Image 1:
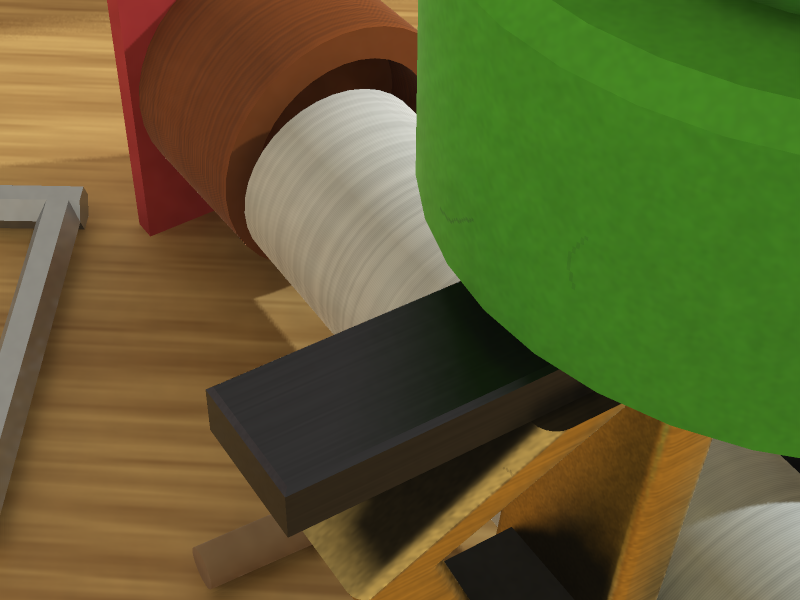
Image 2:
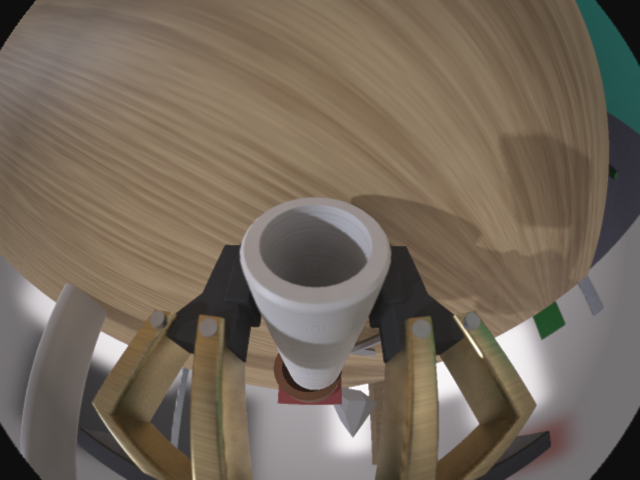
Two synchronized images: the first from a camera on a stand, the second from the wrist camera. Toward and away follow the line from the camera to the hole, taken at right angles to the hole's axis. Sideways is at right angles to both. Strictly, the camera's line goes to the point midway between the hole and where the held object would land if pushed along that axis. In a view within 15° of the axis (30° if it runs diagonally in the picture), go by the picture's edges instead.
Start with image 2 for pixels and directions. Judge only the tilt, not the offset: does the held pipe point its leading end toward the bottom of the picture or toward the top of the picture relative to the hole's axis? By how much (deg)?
0°

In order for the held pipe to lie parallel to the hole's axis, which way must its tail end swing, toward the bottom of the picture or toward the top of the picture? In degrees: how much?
0°

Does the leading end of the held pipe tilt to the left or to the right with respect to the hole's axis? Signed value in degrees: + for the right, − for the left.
-2

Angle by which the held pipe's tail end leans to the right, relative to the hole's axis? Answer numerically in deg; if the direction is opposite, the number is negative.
+2

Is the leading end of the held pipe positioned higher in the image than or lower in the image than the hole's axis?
higher
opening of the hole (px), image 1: (346, 150)
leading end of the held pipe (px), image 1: (335, 178)
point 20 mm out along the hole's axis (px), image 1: (416, 216)
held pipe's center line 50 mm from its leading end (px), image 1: (516, 368)
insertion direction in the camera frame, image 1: [-0.56, -0.56, 0.61]
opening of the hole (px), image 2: (307, 367)
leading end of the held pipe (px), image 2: (314, 365)
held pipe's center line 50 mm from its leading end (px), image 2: (314, 340)
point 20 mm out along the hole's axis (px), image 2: (305, 360)
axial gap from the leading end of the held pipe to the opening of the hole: 4 mm
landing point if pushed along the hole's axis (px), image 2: (315, 366)
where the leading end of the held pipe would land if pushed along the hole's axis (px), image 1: (321, 165)

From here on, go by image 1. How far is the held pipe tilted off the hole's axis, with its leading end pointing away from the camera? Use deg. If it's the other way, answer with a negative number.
+1

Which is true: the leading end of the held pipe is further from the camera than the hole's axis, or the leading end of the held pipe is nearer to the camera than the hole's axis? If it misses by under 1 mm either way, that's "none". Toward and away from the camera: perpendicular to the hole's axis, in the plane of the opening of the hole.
nearer

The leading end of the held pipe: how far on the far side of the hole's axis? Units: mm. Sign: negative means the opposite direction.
-2
